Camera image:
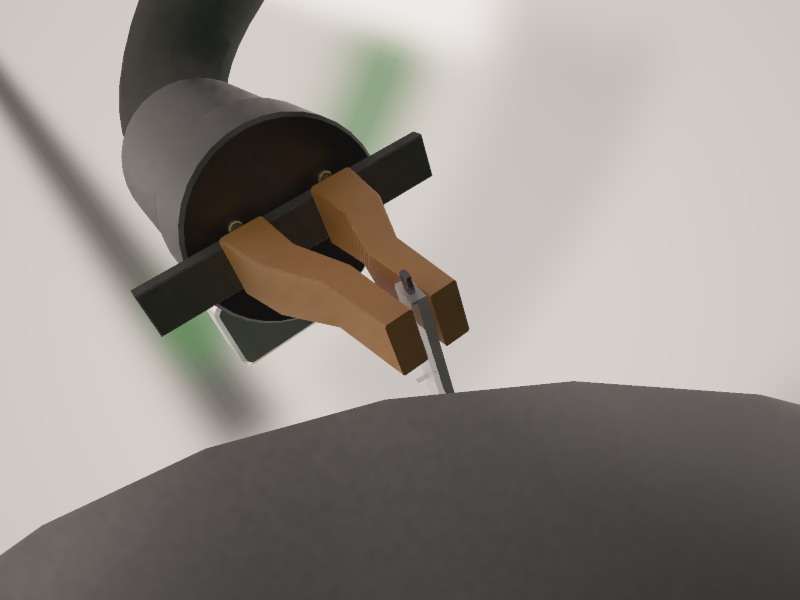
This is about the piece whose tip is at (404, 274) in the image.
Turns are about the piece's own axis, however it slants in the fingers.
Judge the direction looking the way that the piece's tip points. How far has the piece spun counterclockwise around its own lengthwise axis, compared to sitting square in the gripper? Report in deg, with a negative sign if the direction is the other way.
10

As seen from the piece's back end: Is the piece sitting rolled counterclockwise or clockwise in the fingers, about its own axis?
counterclockwise
